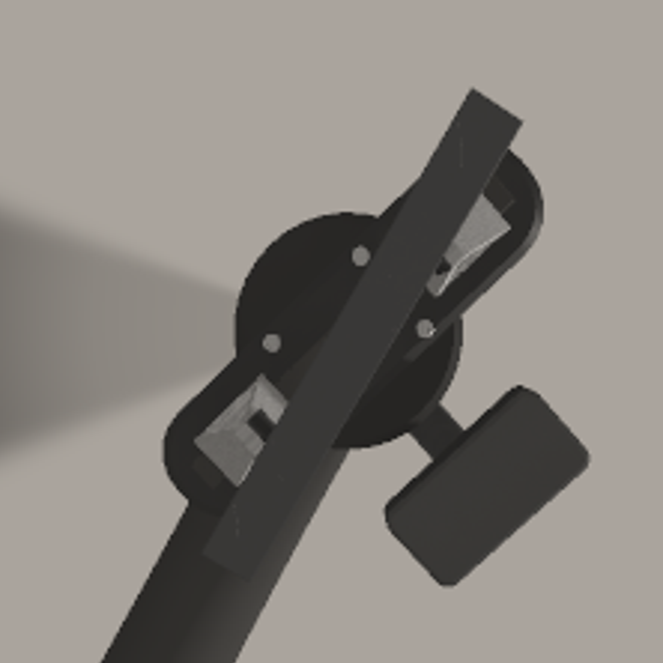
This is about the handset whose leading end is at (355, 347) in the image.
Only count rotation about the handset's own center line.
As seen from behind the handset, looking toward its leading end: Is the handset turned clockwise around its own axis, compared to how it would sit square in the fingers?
Yes
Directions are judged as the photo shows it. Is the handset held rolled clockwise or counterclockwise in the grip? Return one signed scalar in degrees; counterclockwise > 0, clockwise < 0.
16
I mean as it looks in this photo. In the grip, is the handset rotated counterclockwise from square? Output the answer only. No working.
Yes
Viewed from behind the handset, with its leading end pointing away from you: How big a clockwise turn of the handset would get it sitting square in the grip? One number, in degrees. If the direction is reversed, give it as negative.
-16
